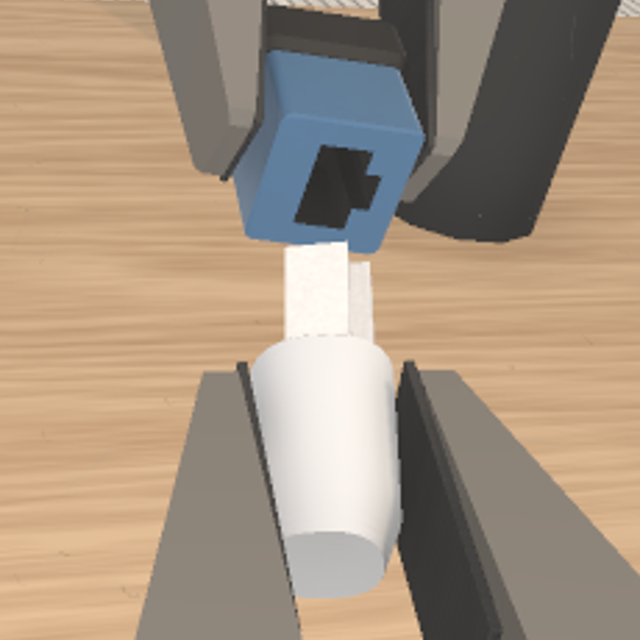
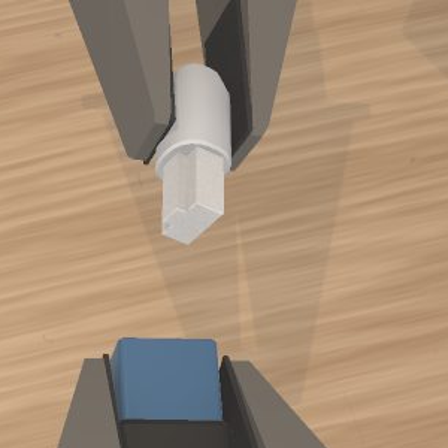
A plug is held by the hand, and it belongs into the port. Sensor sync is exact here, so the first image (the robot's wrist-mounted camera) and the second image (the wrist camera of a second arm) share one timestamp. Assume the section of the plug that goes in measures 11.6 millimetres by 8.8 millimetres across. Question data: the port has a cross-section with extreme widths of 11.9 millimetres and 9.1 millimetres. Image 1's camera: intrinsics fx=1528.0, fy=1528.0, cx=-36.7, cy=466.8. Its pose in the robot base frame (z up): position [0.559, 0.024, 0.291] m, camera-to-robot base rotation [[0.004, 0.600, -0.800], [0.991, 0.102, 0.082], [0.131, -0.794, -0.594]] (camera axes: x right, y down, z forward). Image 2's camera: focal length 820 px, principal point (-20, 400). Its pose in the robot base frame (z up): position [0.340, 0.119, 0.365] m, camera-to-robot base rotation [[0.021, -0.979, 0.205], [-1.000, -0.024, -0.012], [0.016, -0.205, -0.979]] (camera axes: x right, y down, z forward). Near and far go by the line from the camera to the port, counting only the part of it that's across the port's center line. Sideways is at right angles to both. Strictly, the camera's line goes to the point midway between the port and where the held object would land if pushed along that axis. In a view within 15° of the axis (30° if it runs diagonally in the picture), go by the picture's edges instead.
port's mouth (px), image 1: (332, 188)
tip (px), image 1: (320, 281)
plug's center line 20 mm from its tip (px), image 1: (322, 413)
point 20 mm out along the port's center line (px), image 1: (360, 282)
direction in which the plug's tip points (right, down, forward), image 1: [0.14, -0.77, 0.63]
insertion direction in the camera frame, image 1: [0.01, -0.69, 0.72]
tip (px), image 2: (192, 225)
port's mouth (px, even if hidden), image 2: (157, 356)
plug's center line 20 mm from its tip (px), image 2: (192, 150)
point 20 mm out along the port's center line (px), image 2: (152, 265)
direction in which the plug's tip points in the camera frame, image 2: [-0.12, 0.89, -0.45]
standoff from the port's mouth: 26.9 mm
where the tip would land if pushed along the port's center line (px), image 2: (201, 348)
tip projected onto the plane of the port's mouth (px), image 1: (286, 151)
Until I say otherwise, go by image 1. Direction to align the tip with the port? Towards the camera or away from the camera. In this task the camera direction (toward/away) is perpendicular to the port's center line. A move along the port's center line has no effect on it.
away
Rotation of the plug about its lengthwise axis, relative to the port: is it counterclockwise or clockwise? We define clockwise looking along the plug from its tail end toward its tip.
counterclockwise
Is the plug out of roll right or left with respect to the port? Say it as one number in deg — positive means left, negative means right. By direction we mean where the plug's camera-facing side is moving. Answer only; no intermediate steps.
23
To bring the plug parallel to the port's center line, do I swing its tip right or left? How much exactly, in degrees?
9 deg left
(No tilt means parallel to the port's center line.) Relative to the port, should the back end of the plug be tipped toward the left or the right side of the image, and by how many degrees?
Toward the right side, 9 degrees
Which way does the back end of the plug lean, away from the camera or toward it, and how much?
Away from the camera, 4 degrees.
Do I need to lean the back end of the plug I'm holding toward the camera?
Yes.
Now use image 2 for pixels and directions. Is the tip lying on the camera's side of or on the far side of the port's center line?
camera's side
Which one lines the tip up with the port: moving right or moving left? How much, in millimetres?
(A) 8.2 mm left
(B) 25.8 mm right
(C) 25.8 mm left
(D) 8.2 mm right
A
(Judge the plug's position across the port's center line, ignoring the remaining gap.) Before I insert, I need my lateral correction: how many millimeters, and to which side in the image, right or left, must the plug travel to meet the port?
8.2 mm, left
